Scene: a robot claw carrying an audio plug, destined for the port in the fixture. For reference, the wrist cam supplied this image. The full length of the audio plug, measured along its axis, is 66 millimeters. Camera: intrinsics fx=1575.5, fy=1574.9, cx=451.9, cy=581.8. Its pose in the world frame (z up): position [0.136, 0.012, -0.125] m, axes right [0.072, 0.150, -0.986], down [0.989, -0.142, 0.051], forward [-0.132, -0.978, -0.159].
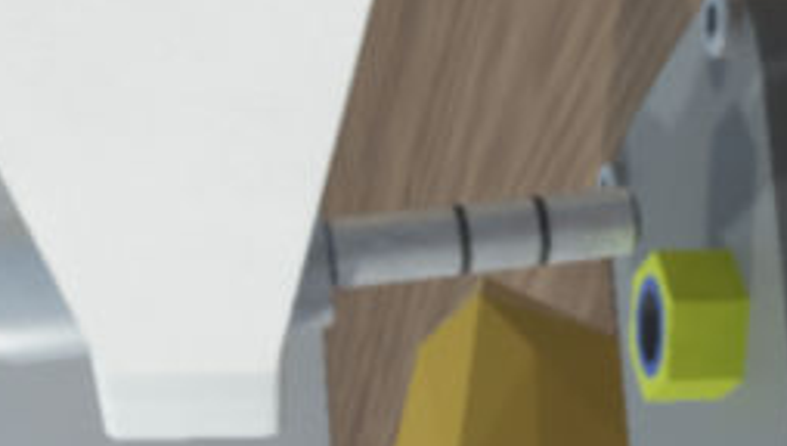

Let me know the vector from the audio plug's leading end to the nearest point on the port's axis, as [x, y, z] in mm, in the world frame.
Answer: [10.8, 0.5, 0.0]

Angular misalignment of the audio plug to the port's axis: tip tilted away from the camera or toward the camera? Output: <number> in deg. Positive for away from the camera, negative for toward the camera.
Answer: 0

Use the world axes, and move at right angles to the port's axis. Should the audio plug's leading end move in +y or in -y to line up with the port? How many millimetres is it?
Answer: 0 mm

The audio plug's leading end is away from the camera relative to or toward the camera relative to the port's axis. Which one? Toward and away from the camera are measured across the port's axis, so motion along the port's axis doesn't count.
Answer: away

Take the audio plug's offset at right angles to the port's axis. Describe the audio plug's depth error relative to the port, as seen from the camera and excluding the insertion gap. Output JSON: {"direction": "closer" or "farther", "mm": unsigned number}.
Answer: {"direction": "farther", "mm": 4}

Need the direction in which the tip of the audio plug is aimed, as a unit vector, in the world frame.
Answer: [-0.09, 0.04, -1.00]

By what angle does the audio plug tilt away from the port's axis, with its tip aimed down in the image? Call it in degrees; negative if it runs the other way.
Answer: -5

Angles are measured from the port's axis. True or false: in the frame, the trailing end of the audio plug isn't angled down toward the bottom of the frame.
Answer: False
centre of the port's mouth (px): (649, 326)
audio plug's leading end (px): (634, 219)
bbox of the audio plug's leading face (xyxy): [628, 195, 641, 242]
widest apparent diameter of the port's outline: 74 px
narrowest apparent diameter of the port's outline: 21 px
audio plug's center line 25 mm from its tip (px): (375, 249)
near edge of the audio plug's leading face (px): (641, 218)
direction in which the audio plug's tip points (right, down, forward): [0.98, -0.14, 0.13]
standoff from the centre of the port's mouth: 0 mm
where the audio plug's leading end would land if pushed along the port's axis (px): (638, 219)
